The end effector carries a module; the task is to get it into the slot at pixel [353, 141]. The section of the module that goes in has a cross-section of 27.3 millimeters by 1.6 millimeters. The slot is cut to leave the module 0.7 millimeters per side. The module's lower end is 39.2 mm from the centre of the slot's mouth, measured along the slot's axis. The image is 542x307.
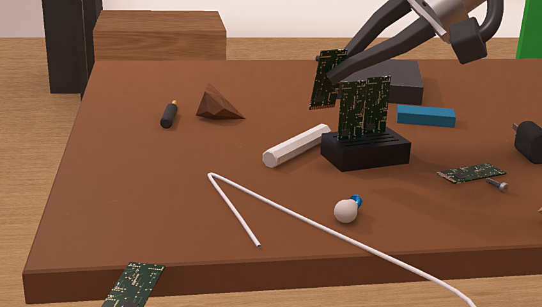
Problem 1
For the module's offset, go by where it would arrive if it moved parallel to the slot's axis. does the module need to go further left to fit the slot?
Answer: no
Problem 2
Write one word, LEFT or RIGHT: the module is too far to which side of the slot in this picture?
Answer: LEFT
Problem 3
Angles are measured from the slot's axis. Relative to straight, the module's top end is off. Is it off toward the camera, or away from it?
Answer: toward
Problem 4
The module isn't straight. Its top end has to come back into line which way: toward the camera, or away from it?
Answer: away
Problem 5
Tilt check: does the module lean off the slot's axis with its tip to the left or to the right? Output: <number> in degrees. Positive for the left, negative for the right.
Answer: 7
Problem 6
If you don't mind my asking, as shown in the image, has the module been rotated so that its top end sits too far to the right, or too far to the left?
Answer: Its top end sits 7° too far to the right.
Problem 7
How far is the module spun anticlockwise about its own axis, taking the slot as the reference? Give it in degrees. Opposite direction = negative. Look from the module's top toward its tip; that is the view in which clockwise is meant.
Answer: 0
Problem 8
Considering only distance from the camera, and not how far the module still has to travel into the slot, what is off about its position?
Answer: It is too close to the camera
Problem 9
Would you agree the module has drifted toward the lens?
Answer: Yes
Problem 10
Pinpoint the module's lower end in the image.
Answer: (321, 108)
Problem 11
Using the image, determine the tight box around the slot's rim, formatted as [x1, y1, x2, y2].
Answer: [340, 139, 366, 143]
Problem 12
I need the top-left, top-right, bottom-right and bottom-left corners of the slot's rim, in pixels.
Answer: (340, 142), (364, 139), (366, 140), (341, 143)
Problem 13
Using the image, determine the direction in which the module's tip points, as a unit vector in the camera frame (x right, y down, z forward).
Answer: [-0.13, 0.76, 0.64]
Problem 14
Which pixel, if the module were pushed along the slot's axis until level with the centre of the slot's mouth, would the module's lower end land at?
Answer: (319, 145)
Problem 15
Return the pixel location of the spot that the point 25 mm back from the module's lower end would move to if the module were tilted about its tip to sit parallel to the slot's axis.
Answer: (323, 84)
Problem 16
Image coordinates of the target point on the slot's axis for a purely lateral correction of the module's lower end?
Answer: (356, 105)
